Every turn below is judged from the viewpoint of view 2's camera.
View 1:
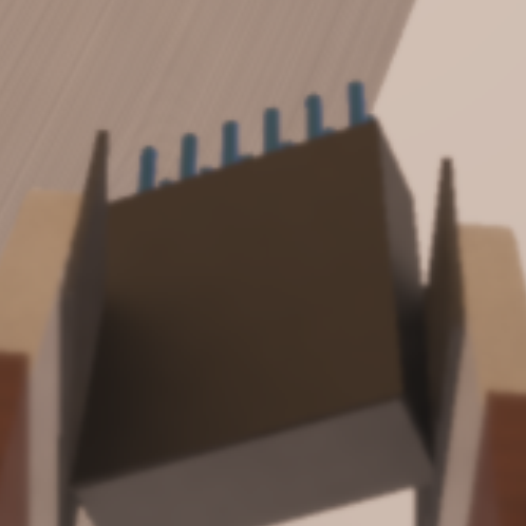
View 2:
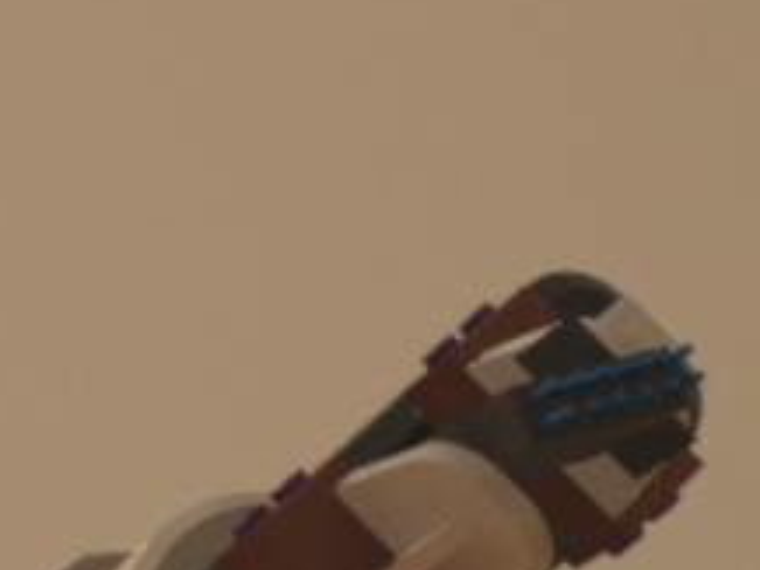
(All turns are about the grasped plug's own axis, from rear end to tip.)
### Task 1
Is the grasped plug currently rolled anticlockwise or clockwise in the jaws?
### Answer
clockwise
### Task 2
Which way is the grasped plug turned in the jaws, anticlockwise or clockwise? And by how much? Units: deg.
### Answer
clockwise, 25 degrees
